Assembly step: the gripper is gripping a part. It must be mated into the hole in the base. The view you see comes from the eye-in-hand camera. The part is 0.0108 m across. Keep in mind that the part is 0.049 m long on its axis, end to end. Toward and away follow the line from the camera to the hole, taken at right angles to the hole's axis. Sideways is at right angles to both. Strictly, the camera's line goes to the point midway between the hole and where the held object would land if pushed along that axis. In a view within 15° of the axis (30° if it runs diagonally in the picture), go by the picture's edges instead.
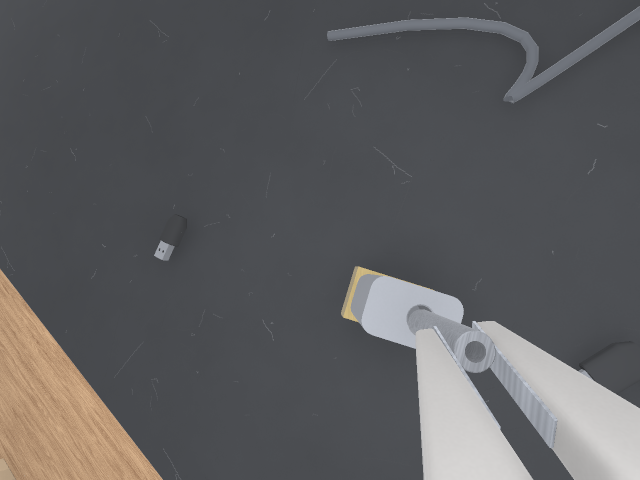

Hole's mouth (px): [420, 318]
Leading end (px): [421, 323]
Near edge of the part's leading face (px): [409, 316]
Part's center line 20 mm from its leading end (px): [438, 332]
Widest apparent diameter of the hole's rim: 27 px
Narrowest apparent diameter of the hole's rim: 26 px
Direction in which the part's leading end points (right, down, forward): [-0.01, 0.08, 1.00]
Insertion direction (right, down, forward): [-0.01, 0.08, 1.00]
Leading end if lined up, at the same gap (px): [426, 321]
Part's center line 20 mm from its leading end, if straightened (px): [438, 332]
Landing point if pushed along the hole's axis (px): [416, 320]
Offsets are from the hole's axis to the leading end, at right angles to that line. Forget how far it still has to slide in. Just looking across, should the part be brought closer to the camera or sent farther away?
farther away
